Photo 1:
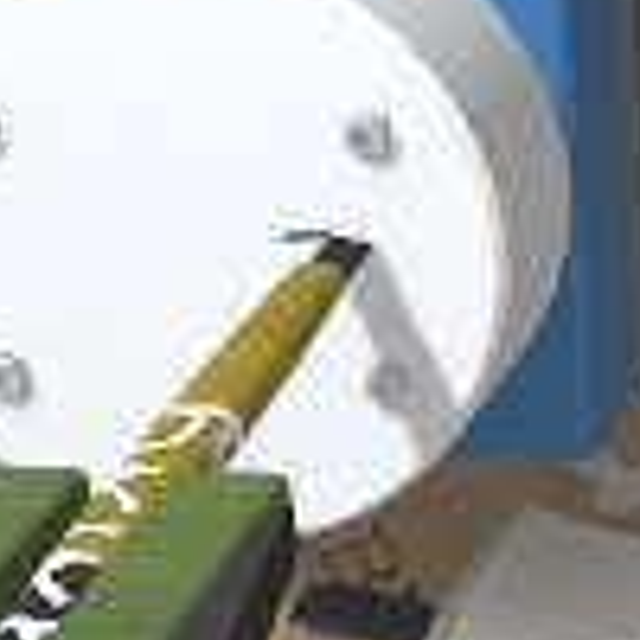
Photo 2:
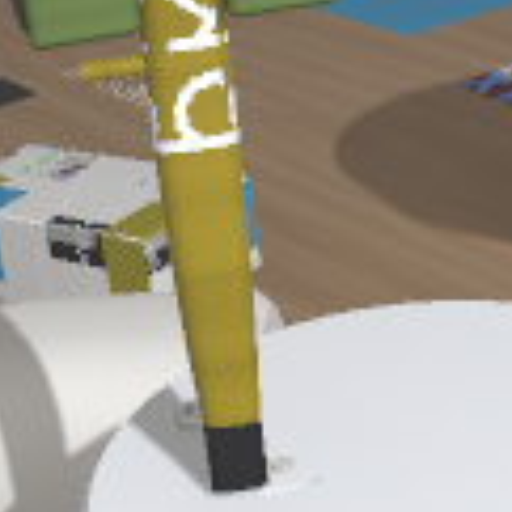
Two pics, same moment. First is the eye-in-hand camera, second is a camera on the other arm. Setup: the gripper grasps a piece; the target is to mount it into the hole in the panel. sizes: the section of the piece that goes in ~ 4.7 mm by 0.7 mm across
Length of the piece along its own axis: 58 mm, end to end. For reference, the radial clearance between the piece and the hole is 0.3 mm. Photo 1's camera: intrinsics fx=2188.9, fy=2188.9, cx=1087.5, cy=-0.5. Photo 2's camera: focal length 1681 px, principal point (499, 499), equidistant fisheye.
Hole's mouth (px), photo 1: (309, 237)
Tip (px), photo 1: (348, 241)
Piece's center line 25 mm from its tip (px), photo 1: (222, 403)
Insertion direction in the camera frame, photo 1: [0.05, -0.24, 0.97]
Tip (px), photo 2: (241, 489)
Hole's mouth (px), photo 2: (288, 487)
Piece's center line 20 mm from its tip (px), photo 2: (209, 251)
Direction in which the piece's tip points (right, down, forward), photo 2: [0.07, 0.91, 0.40]
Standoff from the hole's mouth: 0.7 mm
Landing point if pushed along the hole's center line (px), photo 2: (242, 496)
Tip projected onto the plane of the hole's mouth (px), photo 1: (351, 239)
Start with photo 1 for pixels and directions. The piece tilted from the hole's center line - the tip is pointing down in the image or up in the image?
Up
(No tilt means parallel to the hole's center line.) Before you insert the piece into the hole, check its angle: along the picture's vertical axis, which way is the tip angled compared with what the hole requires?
Up
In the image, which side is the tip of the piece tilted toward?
Right
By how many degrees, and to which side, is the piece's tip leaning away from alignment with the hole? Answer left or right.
2 degrees, right
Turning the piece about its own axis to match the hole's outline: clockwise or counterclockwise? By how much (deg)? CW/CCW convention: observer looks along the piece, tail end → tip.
Unclear from this view: probably between 14 deg clockwise and 16 deg counterclockwise. I'd look again from closer, or from another side.
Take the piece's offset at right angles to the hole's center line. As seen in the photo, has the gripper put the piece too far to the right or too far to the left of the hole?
It has put it too far to the right.
